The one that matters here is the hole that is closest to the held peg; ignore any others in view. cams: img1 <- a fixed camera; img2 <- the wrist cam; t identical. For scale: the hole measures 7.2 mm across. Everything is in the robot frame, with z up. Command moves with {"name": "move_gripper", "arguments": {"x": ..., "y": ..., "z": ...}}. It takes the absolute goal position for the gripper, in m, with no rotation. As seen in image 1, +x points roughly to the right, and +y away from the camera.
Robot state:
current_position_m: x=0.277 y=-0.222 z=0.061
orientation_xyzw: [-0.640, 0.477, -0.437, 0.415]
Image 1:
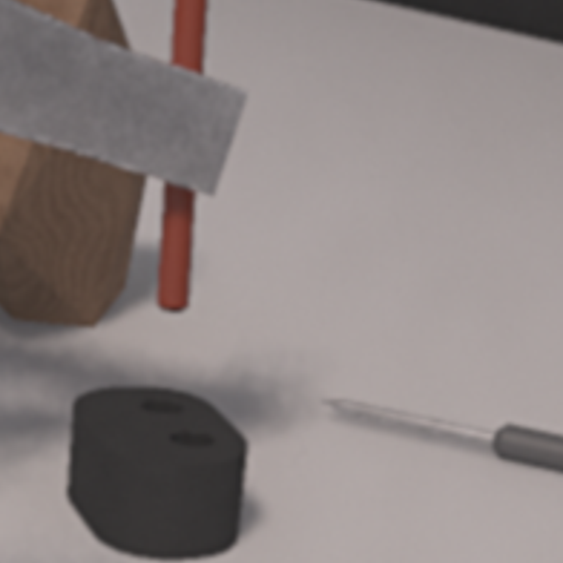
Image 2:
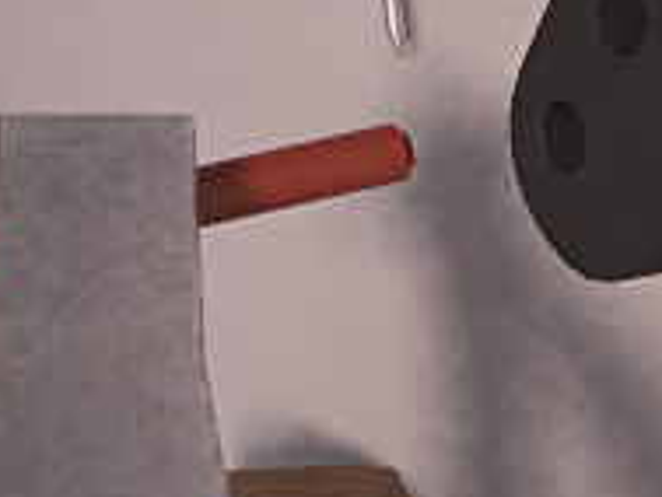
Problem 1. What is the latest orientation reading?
[-0.640, 0.477, -0.437, 0.415]
